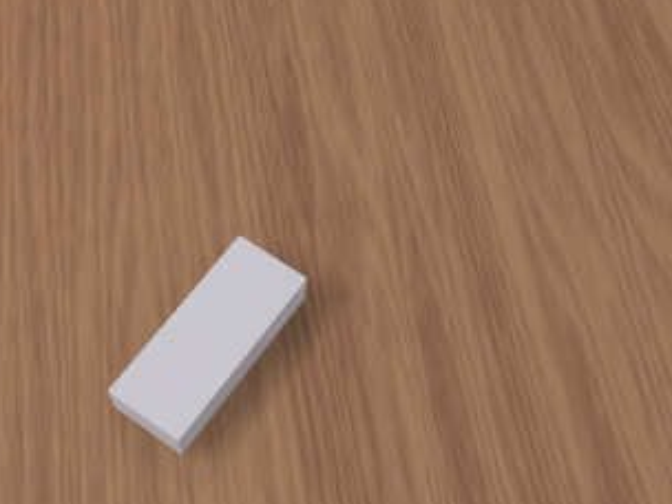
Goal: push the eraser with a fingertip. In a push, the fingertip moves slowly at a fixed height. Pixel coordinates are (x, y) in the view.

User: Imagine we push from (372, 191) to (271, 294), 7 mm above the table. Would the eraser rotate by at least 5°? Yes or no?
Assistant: No
